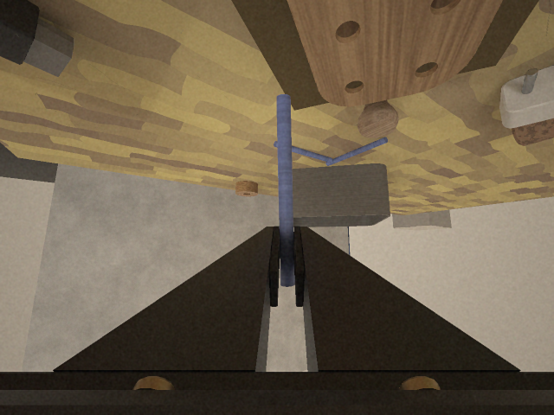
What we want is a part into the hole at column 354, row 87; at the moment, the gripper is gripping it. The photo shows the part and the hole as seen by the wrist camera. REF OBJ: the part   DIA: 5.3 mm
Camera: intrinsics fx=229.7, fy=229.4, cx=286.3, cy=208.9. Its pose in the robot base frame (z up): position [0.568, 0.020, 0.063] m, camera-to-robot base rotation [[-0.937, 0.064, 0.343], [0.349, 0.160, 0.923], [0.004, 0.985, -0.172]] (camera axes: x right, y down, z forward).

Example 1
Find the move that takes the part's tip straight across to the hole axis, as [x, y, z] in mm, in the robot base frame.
[-24.8, 13.4, 0.0]
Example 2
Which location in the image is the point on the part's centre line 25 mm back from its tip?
(284, 164)
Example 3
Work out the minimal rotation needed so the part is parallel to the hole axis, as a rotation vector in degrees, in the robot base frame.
[9, -2, 0]
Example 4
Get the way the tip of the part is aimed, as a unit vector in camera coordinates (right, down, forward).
[-0.02, -1.00, 0.02]
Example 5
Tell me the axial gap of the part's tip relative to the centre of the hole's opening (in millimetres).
7
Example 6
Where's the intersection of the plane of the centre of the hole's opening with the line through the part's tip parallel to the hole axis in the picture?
(283, 80)
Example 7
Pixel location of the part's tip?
(283, 97)
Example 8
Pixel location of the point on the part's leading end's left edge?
(276, 98)
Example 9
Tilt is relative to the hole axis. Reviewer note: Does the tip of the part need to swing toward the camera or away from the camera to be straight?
The tip needs to swing 8.8° away from the camera.
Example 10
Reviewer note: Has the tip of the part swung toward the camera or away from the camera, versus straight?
The tip has swung 8.8° toward the camera.
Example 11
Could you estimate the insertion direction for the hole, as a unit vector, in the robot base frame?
[0.00, 0.00, -1.00]
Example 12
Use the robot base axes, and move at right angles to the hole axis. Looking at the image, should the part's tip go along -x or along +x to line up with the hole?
-x
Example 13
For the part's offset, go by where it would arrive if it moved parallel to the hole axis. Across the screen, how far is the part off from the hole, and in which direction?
27 mm to the left
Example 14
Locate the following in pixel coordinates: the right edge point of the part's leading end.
(290, 97)
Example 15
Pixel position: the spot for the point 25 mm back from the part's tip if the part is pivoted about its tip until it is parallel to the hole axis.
(283, 161)
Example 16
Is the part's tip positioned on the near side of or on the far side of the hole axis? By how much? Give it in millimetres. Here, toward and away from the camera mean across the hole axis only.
8 mm to the near side
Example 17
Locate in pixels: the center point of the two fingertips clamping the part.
(286, 240)
